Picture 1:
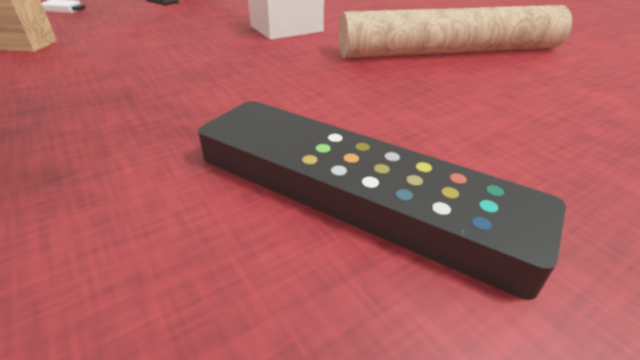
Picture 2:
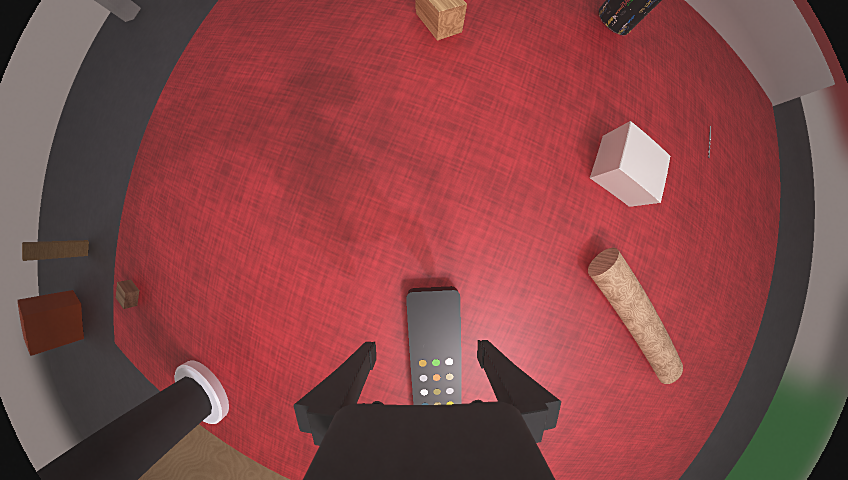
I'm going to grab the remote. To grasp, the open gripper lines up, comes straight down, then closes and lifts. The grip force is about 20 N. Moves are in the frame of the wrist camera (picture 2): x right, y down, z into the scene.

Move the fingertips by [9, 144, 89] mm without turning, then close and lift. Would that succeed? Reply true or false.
true

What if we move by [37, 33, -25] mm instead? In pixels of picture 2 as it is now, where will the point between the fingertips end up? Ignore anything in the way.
[489, 412]
